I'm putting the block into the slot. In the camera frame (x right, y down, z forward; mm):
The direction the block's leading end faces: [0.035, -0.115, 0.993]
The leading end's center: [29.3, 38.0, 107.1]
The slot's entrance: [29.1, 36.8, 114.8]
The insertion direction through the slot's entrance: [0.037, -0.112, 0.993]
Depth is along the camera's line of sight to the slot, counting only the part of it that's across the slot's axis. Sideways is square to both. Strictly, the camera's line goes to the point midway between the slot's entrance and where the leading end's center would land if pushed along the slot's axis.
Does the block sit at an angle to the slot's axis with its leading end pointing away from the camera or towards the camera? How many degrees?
0°
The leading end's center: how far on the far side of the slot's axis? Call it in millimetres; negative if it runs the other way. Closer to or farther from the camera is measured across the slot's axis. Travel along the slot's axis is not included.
+1
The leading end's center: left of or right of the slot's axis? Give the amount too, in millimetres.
0 mm
